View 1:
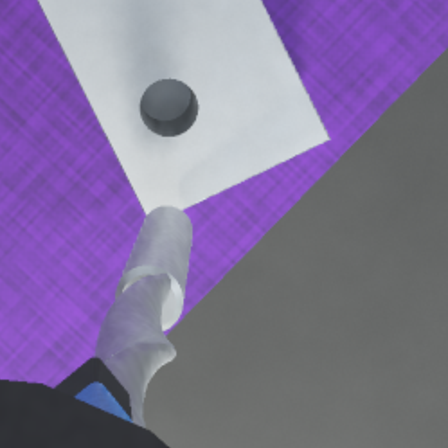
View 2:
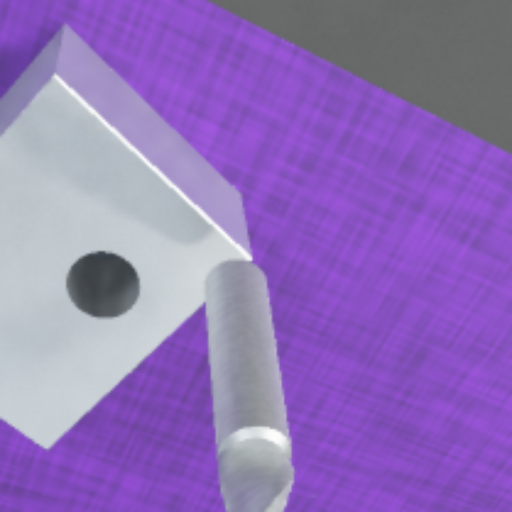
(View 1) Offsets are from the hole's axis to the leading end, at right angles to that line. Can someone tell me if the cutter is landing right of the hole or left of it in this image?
It's landing left of it.
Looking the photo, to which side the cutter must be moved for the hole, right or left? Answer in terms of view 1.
Right
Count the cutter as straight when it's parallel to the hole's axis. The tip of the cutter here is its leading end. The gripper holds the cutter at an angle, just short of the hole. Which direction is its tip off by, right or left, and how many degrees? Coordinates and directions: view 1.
Right, 6 degrees
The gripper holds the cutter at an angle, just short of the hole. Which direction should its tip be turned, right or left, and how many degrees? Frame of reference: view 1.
Left, 6 degrees
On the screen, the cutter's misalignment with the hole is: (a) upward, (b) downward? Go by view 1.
(b) downward
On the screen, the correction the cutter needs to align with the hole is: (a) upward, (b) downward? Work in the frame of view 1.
(a) upward
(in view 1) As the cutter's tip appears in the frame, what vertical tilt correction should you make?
Tip tilted up
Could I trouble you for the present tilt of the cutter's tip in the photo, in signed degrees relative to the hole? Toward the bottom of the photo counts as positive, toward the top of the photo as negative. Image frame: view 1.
+2°
